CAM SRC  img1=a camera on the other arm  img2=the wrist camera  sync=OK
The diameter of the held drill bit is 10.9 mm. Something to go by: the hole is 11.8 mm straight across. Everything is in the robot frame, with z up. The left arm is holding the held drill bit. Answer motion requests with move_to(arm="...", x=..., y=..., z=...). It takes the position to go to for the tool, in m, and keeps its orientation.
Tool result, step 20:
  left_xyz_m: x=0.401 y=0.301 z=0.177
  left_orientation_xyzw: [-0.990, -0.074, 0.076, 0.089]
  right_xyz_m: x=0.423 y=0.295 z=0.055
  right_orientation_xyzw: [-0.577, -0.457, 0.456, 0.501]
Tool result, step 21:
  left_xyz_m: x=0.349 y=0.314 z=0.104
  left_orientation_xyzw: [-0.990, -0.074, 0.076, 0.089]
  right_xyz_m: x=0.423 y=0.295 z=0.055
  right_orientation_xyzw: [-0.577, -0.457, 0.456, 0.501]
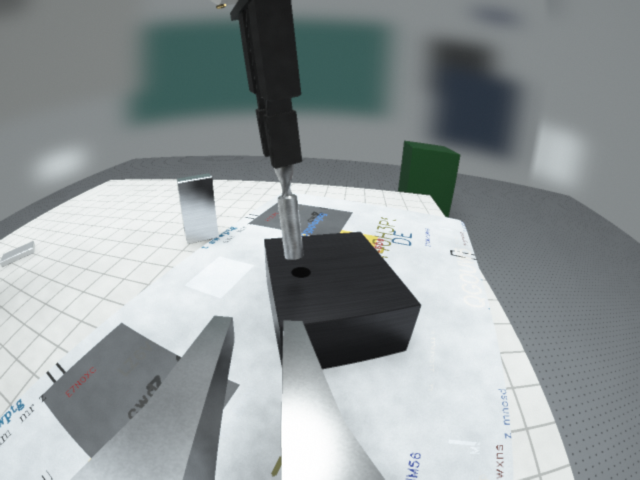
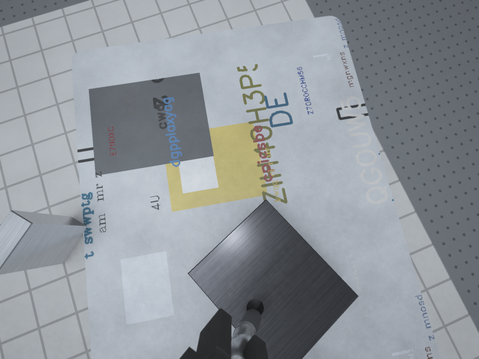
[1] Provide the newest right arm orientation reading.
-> [-0.577, -0.457, 0.456, 0.501]

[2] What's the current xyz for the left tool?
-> x=0.349 y=0.314 z=0.104
